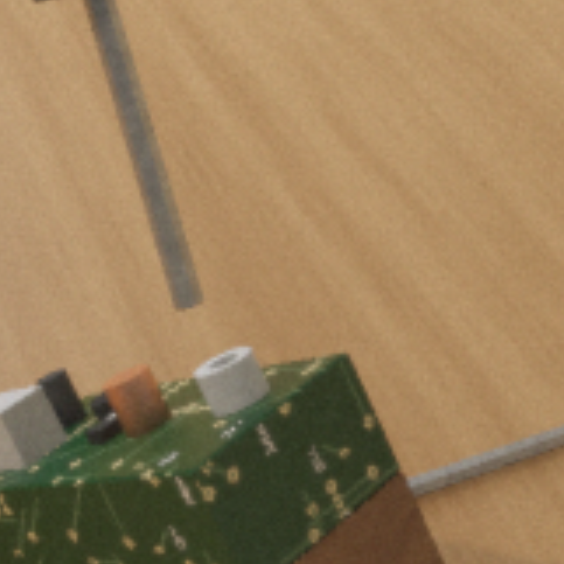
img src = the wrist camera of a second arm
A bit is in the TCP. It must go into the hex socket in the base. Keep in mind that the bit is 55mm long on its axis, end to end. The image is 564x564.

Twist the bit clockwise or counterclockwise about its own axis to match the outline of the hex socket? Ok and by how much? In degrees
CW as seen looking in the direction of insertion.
Can't tell exactly from this view: somewhere between 31.0° clockwise and 22.0° counterclockwise. A closer look or another angle would help.

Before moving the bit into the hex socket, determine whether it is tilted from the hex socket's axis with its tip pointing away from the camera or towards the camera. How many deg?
Towards, 1.8°

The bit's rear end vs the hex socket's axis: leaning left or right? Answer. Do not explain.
Right

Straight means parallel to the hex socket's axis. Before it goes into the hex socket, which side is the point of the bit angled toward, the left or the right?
It's angled toward the left.

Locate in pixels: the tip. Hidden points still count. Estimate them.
(189, 306)

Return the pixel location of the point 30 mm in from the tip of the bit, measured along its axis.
(117, 59)

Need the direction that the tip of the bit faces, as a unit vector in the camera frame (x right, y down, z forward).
[0.29, 0.95, 0.15]

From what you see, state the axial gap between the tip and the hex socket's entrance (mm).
8 mm

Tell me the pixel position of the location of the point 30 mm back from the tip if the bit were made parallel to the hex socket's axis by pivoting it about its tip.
(76, 75)

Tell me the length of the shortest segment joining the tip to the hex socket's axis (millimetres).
3 mm
